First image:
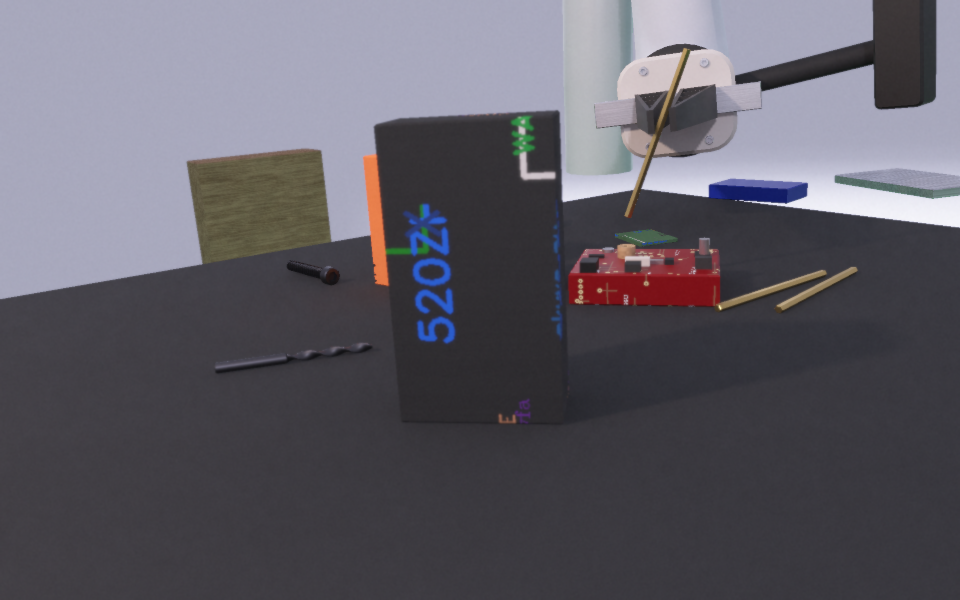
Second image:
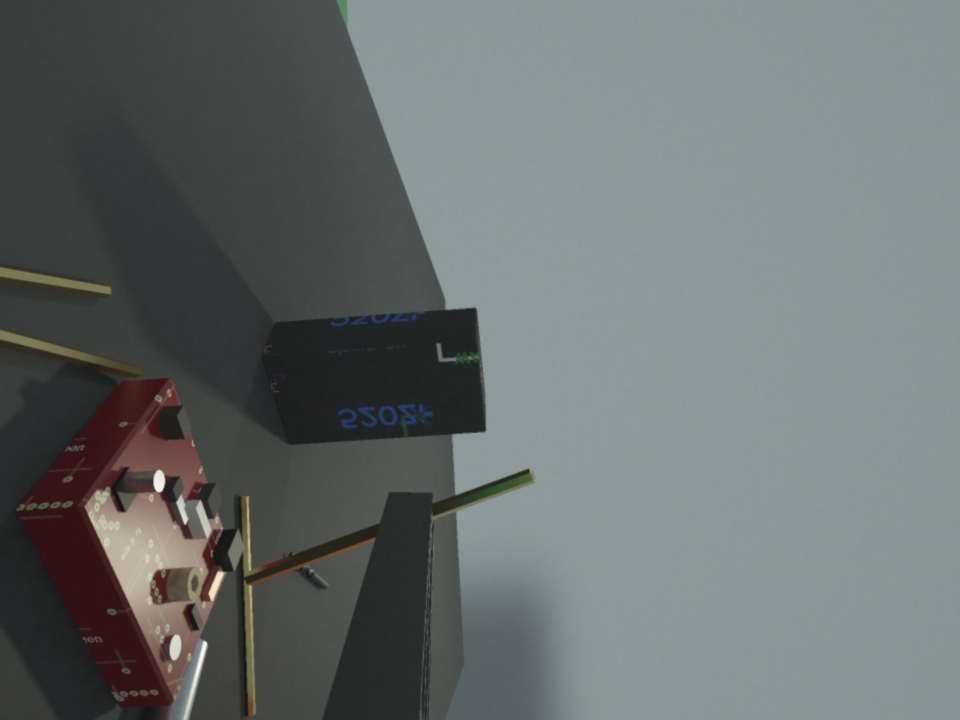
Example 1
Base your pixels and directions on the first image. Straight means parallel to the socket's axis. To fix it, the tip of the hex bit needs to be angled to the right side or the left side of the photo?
It needs to be angled to the right side.

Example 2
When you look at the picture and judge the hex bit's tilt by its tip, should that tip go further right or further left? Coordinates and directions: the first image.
The tip should go further right.

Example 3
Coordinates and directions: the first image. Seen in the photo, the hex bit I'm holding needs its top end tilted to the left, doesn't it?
Yes

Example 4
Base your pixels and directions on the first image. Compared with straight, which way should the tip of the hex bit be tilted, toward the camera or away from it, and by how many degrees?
Toward the camera, 3°

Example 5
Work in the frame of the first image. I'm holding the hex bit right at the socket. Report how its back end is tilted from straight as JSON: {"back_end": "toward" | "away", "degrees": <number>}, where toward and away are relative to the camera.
{"back_end": "toward", "degrees": 3}

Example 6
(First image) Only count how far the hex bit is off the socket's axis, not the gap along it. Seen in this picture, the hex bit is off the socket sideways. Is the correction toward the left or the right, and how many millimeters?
Toward the left, 1 mm

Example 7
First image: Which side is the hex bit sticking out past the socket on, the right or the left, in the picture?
right
